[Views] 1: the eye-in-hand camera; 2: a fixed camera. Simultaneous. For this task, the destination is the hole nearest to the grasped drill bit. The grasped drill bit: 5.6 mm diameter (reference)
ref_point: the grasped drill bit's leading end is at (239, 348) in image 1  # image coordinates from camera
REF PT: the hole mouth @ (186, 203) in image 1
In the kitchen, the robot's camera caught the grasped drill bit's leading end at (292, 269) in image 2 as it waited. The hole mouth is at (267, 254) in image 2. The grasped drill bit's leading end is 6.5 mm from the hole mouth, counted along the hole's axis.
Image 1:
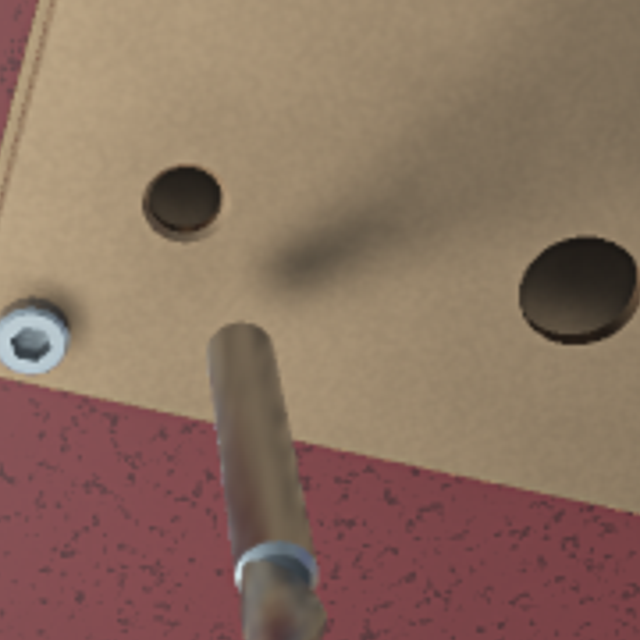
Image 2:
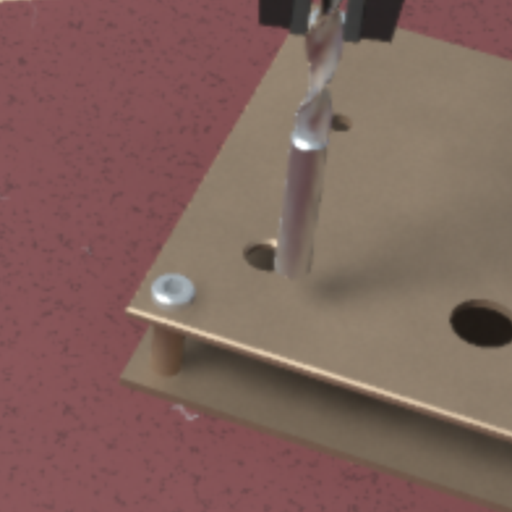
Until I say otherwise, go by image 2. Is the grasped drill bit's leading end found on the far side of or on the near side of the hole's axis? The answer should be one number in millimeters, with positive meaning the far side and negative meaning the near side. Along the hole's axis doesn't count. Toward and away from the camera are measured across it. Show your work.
Image 2: leading end at (292, 269), hole at (267, 254)
Image 1: leading end at (239, 348), hole at (186, 203)
Let g be the gap along the axis, d the offset away from image 2's camera, and s the offset to the right in image 2
s ≈ 4.1 mm
In image 2 it looks -1.7 mm out along the axis: 0.74 g + 0.67 d = -1.7
In image 1 it looks 12.0 mm out along the axis: 0.49 g - 0.86 d + 0.11 s = 12.0
Solving: g = 6.5 mm, d = -9.7 mm
Final answer: -9.7
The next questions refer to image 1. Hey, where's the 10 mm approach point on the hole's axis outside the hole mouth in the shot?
(194, 267)
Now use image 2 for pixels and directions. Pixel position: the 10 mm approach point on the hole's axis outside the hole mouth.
(273, 206)
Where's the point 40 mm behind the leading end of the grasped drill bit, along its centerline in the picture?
(321, 61)
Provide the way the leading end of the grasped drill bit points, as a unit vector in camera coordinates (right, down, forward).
[-0.04, 0.74, 0.67]
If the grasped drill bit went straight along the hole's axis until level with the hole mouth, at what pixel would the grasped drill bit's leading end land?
(287, 300)
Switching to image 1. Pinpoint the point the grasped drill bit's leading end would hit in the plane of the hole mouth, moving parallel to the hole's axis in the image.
(232, 303)
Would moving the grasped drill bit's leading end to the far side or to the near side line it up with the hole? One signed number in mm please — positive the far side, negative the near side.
-10.1
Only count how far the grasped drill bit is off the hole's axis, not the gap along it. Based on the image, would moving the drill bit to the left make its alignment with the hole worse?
No
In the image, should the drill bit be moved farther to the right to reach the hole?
No
